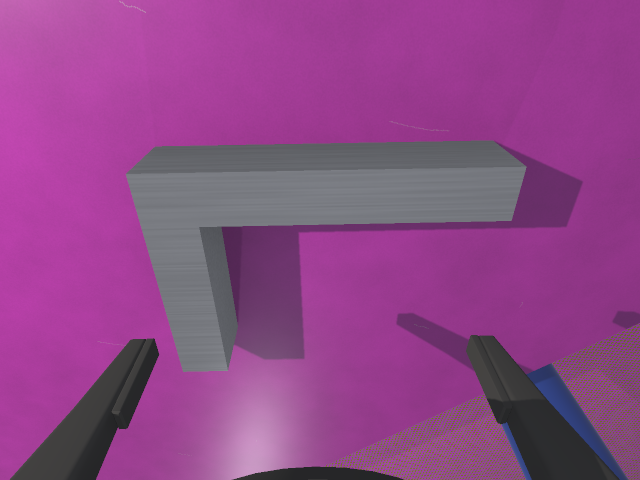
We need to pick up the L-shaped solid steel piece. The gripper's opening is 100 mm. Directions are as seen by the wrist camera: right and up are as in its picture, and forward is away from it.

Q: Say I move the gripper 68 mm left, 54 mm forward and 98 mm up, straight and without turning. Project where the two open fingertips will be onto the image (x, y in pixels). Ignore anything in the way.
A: [57, 100] and [276, 100]

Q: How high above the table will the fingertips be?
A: -18 mm

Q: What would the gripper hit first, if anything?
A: The L-shaped solid steel piece

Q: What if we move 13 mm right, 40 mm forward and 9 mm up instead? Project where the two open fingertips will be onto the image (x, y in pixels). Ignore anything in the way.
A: [228, 297] and [463, 296]

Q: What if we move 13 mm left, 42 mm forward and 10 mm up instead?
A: [167, 296] and [400, 294]

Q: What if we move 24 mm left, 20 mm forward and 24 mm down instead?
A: [114, 395] and [382, 392]

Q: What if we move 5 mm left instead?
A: [142, 345] and [452, 342]
